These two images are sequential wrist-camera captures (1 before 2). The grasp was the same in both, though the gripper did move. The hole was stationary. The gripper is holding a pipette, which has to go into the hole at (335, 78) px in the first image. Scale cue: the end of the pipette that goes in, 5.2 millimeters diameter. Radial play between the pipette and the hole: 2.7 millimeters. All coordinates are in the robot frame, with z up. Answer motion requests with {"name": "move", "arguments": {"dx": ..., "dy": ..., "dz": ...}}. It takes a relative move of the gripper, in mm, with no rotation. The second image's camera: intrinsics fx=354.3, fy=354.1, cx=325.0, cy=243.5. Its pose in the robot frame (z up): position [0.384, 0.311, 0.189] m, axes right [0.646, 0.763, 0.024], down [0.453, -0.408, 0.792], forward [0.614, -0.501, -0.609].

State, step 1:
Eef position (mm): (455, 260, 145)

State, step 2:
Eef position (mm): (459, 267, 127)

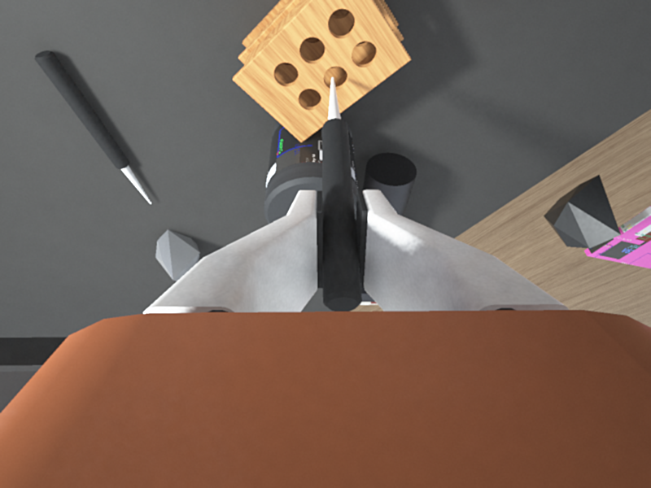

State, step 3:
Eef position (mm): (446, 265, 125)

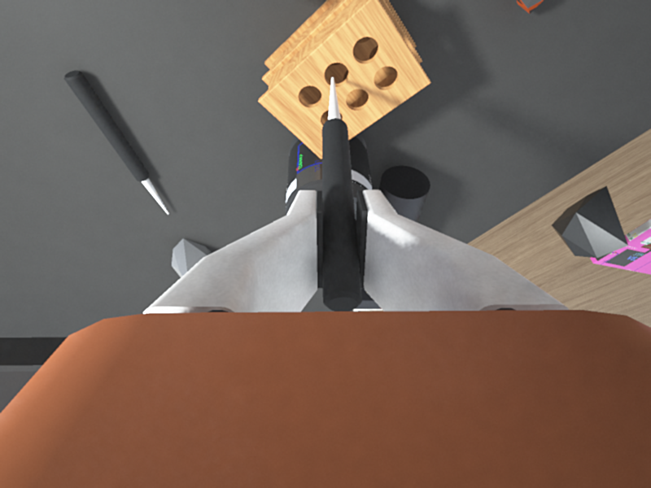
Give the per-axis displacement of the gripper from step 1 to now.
(-9, 5, -20)
